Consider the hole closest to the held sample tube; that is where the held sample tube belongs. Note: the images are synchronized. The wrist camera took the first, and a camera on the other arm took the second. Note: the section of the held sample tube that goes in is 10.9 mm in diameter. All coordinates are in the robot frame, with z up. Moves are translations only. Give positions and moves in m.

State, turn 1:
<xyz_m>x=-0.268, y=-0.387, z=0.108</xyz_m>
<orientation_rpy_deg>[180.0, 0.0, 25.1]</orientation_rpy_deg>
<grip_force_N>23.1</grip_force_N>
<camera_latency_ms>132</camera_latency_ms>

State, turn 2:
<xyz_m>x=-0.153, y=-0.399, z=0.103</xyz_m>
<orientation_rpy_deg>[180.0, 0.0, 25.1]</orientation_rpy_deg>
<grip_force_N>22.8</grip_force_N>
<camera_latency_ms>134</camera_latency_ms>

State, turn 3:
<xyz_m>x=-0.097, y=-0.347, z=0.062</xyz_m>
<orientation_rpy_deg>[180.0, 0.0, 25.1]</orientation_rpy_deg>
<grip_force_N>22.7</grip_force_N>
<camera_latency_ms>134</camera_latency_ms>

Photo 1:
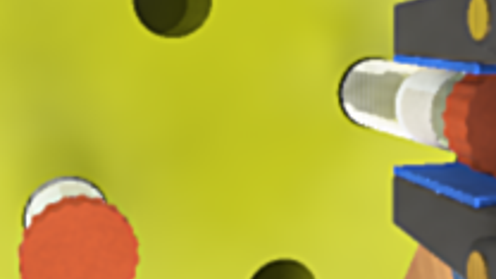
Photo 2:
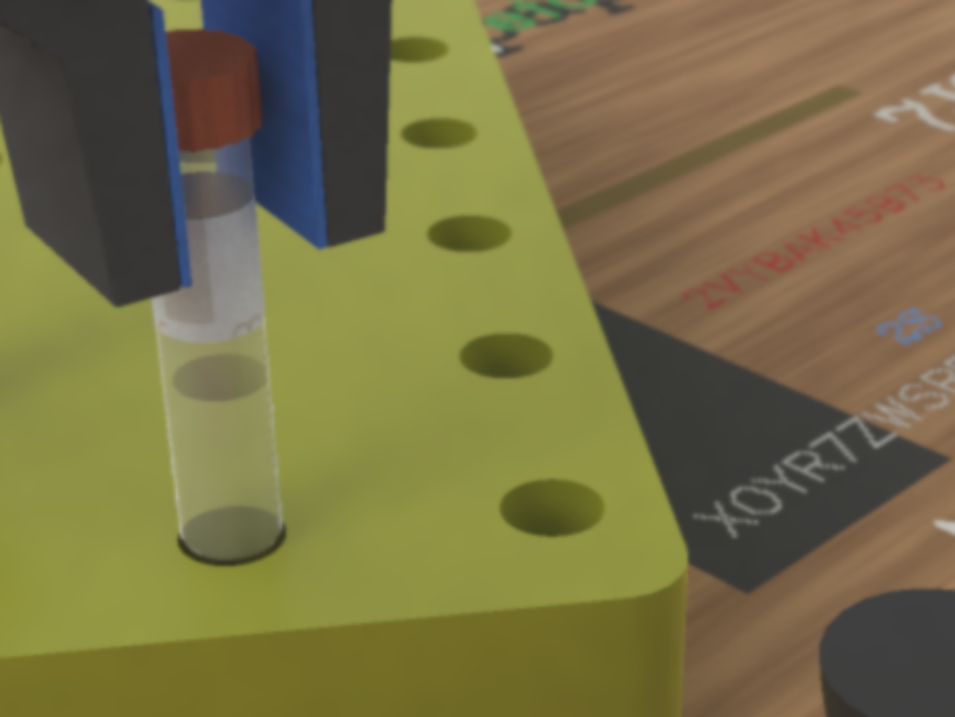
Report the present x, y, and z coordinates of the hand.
x=-0.097, y=-0.347, z=0.062
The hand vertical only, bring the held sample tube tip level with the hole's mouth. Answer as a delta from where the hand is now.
x=0.000, y=0.000, z=0.000
